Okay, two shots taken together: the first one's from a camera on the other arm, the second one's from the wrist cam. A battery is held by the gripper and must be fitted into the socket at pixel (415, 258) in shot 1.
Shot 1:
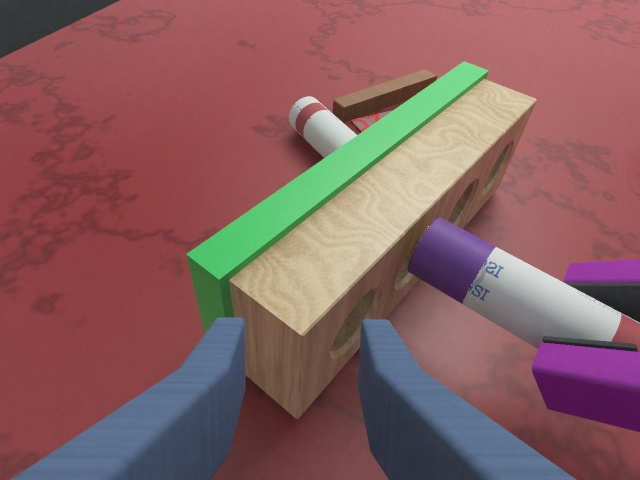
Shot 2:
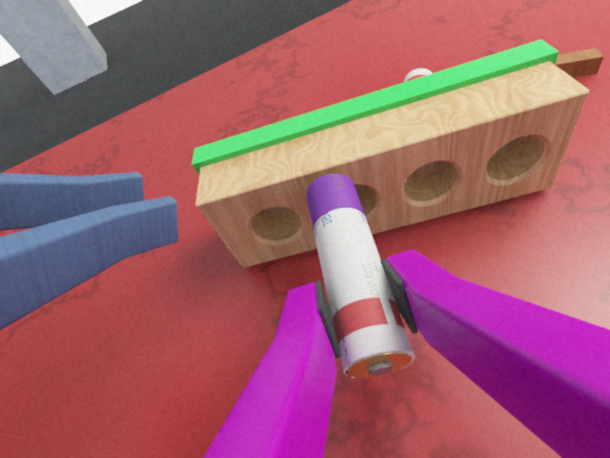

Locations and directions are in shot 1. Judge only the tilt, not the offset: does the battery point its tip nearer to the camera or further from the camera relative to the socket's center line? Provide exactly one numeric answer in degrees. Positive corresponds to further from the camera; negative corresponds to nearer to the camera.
-2
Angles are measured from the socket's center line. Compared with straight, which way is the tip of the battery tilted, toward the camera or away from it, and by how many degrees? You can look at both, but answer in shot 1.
Toward the camera, 2°
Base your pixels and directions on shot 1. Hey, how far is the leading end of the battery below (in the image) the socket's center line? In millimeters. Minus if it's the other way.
-4.9
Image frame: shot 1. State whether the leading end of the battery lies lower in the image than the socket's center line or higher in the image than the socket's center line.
Higher
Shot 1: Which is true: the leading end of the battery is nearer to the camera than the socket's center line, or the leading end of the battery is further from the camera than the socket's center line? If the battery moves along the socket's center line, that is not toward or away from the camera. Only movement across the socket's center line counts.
Nearer
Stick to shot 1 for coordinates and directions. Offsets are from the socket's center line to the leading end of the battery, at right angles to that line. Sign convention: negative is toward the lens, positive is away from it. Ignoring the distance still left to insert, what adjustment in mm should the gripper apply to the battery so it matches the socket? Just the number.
15.2
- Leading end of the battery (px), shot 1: (423, 244)
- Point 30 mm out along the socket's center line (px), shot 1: (501, 309)
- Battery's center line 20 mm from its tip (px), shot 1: (487, 280)
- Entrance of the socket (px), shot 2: (352, 206)
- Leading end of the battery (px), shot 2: (330, 191)
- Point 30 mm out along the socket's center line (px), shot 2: (369, 266)
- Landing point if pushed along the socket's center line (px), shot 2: (328, 186)
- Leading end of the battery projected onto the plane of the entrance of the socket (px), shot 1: (414, 239)
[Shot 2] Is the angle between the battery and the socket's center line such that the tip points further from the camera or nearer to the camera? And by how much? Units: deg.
1° nearer
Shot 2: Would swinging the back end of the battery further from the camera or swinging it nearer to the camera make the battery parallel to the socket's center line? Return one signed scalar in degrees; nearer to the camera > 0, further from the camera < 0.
1
